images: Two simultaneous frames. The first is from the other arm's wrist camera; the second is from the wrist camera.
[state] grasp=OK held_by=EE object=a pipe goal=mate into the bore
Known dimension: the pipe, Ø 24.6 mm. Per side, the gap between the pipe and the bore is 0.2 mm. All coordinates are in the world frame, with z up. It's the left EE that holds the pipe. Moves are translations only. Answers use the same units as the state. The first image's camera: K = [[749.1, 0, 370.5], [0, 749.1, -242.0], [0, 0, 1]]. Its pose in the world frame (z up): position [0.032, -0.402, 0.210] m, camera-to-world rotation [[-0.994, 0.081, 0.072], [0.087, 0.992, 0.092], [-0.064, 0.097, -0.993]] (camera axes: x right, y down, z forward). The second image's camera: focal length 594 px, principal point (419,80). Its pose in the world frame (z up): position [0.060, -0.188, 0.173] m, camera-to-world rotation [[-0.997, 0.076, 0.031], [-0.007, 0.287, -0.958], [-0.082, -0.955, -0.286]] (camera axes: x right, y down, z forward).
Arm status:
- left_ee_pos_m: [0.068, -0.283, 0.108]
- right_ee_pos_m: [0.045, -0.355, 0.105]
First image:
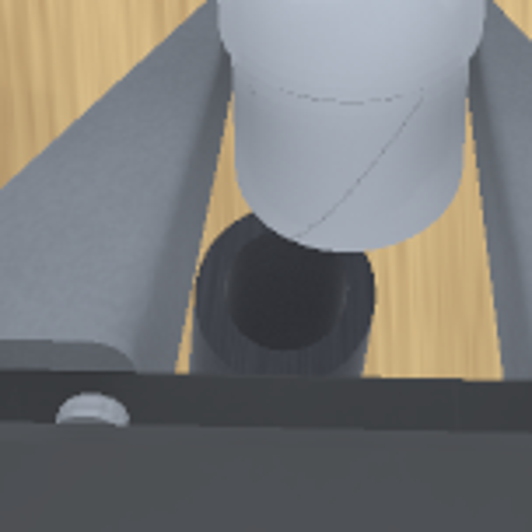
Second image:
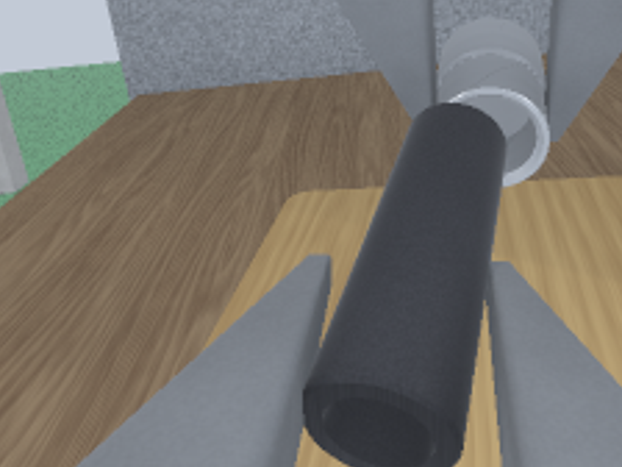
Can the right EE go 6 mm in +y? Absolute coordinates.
[0.045, -0.349, 0.105]
